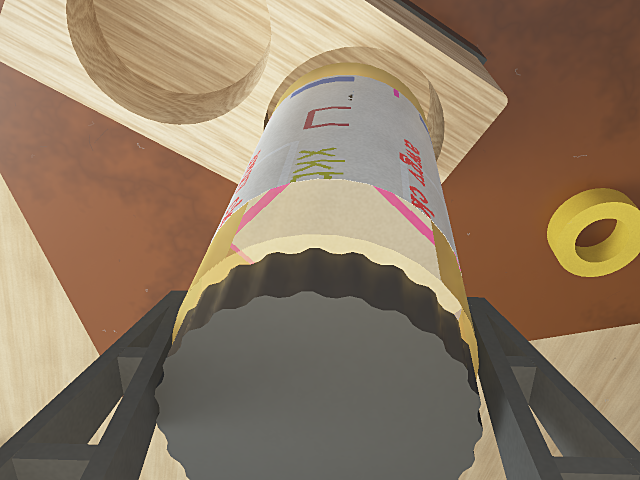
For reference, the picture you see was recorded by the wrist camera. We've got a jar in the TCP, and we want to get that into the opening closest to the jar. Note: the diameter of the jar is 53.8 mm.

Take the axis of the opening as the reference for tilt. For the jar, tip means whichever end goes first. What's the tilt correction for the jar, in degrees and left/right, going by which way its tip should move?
5° left

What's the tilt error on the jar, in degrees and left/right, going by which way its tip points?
5° right

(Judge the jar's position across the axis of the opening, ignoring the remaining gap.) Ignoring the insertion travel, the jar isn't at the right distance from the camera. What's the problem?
It's too close to the camera.

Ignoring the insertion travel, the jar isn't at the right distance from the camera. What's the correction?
Move it farther from the camera.

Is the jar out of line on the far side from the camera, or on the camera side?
On the camera side, 1.9 mm.

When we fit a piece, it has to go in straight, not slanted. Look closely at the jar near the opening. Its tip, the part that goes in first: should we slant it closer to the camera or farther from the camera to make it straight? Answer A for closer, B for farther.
A

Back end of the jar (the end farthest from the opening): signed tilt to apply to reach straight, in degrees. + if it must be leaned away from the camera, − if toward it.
6°

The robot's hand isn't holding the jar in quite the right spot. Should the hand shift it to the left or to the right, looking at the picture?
It should shift it to the right.

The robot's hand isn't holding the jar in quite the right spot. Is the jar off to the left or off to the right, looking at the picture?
It's off to the left.
